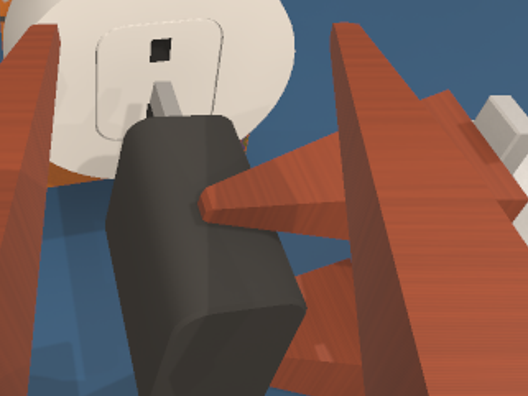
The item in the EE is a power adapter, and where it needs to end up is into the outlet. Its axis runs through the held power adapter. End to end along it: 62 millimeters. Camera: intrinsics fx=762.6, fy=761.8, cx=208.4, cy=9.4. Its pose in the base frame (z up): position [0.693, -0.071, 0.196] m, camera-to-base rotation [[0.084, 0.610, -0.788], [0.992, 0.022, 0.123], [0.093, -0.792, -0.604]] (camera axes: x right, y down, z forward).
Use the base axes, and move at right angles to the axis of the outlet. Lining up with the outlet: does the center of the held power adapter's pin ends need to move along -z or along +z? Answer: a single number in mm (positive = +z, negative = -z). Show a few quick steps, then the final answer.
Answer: Move right ≈ 4.6 mm, along [-0.18, 0.95, 0.26]
Move to the far side ≈ 2.9 mm, along [-0.05, 0.25, -0.97]
z: 4.6 × 0.26 + 2.9 × -0.97 = -1.6 mm
Answer: -1.6

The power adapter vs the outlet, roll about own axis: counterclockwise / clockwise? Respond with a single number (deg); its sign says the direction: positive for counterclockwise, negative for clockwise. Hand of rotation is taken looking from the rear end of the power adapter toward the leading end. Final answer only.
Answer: -7

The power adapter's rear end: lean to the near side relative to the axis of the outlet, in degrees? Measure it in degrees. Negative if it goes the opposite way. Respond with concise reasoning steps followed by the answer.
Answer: If it were straight, the power adapter would be seen about 48° from end-on
It's seen about 48° from end-on
Its rear end leans 48 - 48 = 0°
Answer: 0

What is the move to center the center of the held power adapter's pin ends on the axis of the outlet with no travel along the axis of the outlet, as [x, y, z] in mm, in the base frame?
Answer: [-1.0, 5.1, -1.6]

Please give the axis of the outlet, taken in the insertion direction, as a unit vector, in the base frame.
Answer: [-0.98, -0.18, 0.00]

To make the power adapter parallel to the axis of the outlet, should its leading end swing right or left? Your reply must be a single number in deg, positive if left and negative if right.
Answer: 0

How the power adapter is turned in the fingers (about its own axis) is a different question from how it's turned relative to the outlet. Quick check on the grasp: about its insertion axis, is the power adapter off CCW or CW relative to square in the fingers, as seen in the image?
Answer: CCW

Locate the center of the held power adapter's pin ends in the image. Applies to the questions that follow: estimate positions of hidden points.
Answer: [151, 123]

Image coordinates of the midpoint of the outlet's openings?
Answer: [158, 82]

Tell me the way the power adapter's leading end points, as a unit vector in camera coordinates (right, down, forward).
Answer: [-0.27, -0.60, 0.75]

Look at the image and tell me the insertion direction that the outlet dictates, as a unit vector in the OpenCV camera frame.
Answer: [-0.27, -0.60, 0.75]

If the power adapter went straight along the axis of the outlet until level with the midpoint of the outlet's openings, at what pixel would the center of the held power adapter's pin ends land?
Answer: [138, 80]

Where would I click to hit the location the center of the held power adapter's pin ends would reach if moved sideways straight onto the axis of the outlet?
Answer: [171, 125]

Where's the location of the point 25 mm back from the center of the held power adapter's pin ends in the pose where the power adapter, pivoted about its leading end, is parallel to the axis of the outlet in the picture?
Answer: [175, 205]
